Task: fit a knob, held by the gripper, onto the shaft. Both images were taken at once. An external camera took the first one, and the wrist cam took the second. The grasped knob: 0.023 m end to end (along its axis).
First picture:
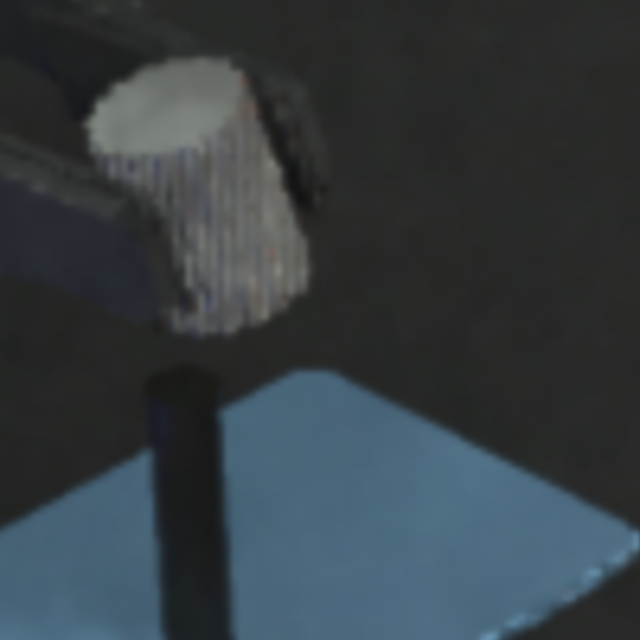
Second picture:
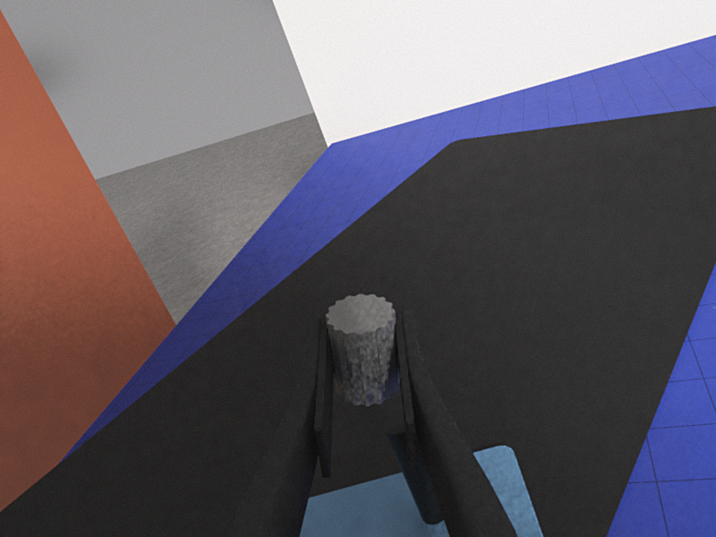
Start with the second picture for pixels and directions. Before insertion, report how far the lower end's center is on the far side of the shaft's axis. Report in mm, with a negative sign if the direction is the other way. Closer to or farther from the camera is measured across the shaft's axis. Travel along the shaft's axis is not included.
4.9

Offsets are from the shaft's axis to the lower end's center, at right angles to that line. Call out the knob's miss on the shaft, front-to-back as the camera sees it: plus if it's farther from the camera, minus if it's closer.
+4.9 mm

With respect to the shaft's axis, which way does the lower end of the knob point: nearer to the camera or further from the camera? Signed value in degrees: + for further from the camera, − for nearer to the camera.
8

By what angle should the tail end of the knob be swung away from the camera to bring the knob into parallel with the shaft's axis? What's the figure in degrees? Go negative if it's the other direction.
8
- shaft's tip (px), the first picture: [182, 385]
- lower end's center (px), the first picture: [232, 283]
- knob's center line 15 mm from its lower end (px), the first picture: [190, 170]
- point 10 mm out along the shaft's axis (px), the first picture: [177, 304]
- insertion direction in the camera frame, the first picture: [0.07, 0.93, 0.36]
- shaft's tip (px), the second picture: [397, 423]
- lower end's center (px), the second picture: [367, 383]
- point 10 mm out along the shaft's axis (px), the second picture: [386, 395]
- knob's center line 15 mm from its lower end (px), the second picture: [363, 339]
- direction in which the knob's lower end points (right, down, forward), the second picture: [0.09, 0.85, 0.51]
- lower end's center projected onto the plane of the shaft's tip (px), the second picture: [382, 417]
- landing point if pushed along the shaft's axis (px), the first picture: [238, 384]
